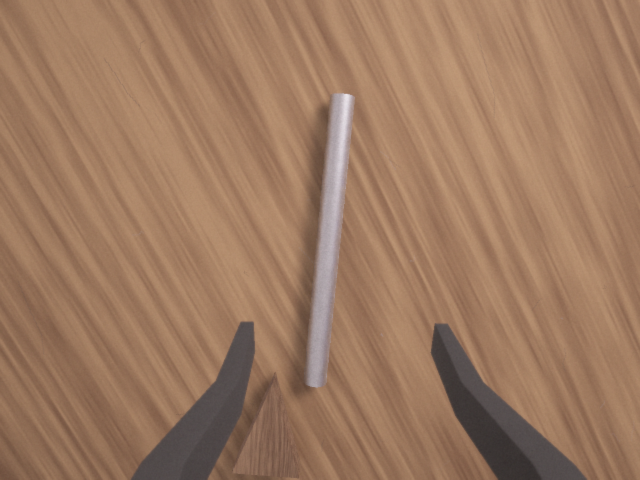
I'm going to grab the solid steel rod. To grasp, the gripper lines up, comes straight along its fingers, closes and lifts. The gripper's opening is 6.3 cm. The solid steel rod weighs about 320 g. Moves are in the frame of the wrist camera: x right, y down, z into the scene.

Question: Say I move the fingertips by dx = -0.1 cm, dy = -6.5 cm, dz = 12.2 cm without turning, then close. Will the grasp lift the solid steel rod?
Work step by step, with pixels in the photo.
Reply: Open fingertips: [281, 191] and [380, 192]
Their height above the table: 2.1 cm
Way in: clear.
Between the pads: nothing. They close 0.4 cm short of it.
Answer: No.
